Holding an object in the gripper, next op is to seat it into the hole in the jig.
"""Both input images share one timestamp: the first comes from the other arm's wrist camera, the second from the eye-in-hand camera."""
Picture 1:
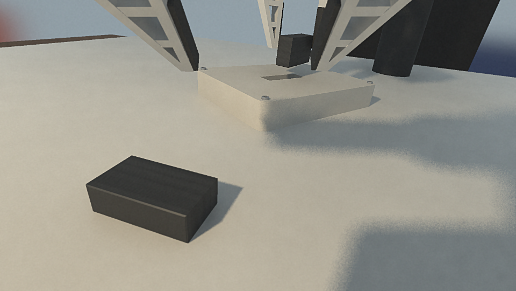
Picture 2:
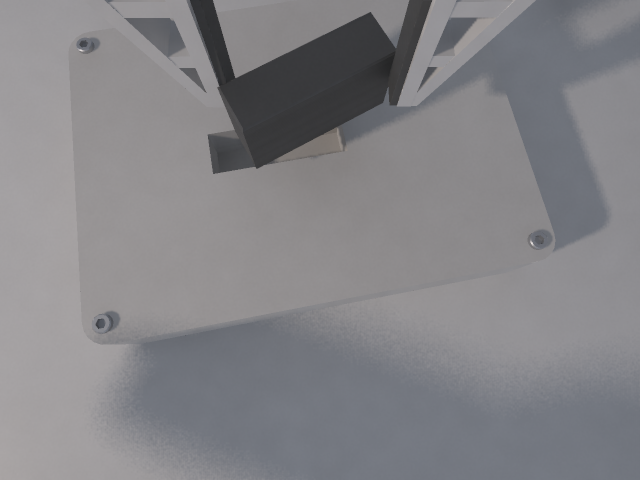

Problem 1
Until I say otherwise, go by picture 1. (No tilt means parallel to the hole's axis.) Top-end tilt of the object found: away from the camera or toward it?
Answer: The top end is tilted 2° toward the camera.
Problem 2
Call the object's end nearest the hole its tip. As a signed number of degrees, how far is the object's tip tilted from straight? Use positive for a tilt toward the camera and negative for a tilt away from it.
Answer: -2°
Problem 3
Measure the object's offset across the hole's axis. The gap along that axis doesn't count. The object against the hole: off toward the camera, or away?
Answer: away
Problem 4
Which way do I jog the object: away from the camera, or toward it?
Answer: toward
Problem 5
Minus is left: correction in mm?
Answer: -7.0 mm
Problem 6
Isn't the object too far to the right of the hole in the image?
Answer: Yes
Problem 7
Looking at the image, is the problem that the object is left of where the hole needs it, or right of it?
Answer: It's right of it.
